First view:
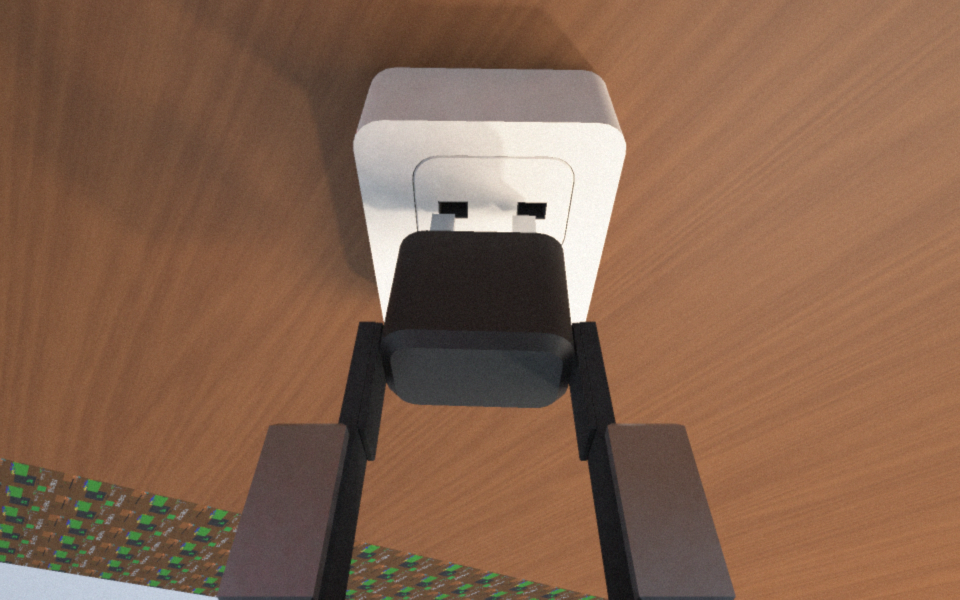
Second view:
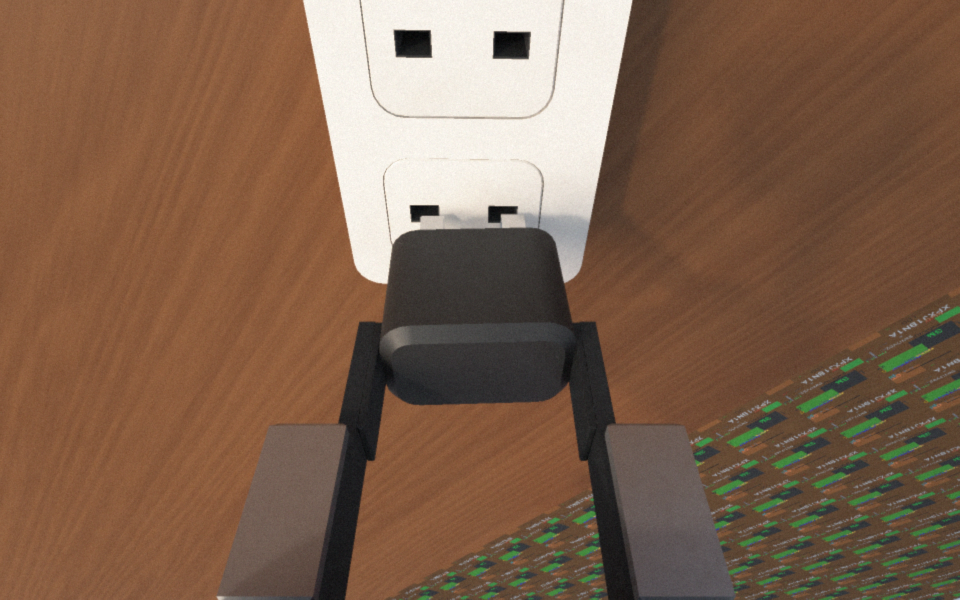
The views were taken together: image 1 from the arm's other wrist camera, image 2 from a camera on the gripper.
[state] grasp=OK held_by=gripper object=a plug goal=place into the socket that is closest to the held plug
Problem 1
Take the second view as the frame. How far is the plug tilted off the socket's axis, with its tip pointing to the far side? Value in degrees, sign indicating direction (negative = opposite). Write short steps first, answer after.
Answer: If it were straight, the plug would be seen about 36° from end-on
It's seen about 36° from end-on
Its rear end leans 36 - 36 = 0°
Final answer: 0

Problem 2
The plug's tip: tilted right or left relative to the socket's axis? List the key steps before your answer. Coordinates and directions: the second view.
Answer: Tip at (472, 220)
50 mm back along its center line: (478, 360)
If it were straight, that would be at (470, 360)
The difference has a component of 7.9 px right
At about 4.71 px/mm, that's 7.9 / 4.71 = 1.7 mm
Its rear end leans asin(1.7 / 50) = 2° that way, so its tip points left
Final answer: left

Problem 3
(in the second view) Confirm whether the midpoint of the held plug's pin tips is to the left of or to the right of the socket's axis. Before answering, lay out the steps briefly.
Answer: Tip at (472, 220), socket at (463, 214)
Gap along the axis ≈ 3.4 mm
Pushed straight in, it lands at (472, 212)
Its miss has a component of 8.7 px right
Scale that way ≈ 3.54 px/mm
Offset = 8.7 / 3.54 = 2.5 mm
Final answer: right

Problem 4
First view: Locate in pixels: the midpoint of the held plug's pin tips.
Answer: (483, 219)

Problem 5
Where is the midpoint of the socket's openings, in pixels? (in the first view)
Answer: (492, 210)

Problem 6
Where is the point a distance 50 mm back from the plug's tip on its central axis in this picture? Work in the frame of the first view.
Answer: (476, 365)

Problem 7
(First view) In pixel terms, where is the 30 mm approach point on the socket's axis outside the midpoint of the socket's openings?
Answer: (494, 286)

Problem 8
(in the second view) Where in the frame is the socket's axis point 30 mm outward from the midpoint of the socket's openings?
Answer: (461, 286)

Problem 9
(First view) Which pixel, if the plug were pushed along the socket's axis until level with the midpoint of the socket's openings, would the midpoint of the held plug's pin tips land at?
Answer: (483, 211)

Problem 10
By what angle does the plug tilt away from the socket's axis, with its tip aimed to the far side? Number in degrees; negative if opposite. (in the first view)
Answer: 0
